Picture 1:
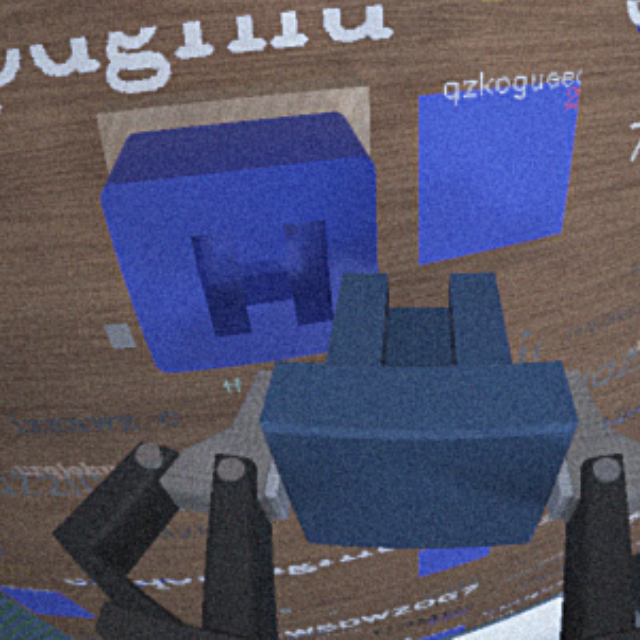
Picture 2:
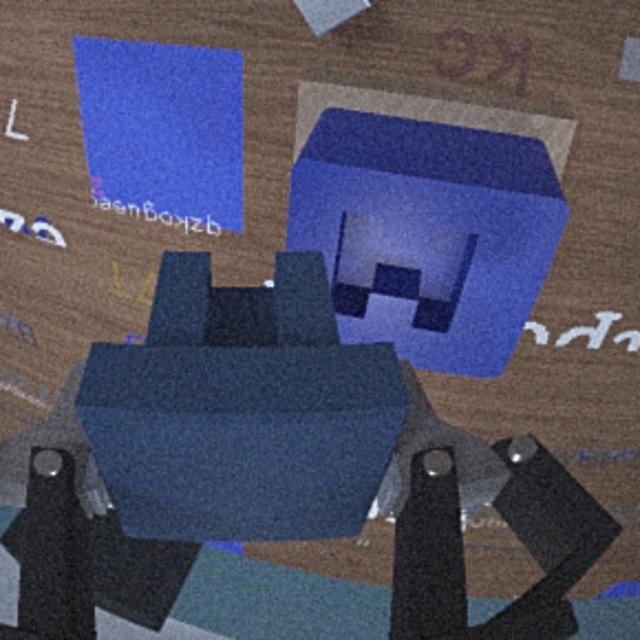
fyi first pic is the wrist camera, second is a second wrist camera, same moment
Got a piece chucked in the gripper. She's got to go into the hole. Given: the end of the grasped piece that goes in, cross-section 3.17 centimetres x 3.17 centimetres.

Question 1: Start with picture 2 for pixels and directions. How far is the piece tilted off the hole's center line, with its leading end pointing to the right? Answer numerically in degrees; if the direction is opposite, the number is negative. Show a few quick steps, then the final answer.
Leading end at (242, 309)
30 mm back along its center line: (242, 423)
If it were straight, that would be at (186, 415)
The difference has a component of 55.1 px to the right
At about 5.68 px/mm, that's 55.1 / 5.68 = 9.7 mm
Its back end leans asin(9.7 / 30) = 19° that way, so its leading end points to the left
Final answer: -19

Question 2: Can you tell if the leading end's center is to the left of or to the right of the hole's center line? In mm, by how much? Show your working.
Leading end at (242, 309), hole at (399, 277)
Gap along the axis ≈ 23.5 mm
Pushed straight in, it lands at (273, 247)
Its miss has a component of 129.0 px to the left
Scale that way ≈ 4.07 px/mm
Offset = 129.0 / 4.07 = 31.7 mm
Final answer: Left, 31.7 mm

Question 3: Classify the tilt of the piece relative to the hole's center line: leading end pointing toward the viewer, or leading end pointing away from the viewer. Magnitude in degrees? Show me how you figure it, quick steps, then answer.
If it were straight, the piece would be seen about 47° from end-on
It's seen about 44° from end-on
Its back end leans 47 - 44 = 3° toward the viewer, so its leading end points away from the viewer
Final answer: Away, 3°
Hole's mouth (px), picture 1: (266, 282)
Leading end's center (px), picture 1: (418, 327)
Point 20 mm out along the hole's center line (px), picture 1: (275, 336)
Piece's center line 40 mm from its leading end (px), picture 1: (418, 482)
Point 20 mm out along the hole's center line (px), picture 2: (389, 334)
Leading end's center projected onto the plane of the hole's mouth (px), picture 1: (389, 269)

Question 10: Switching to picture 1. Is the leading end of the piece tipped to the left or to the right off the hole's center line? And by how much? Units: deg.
Right, 19°

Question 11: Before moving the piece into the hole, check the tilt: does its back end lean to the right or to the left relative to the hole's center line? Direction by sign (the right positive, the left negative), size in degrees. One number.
-19
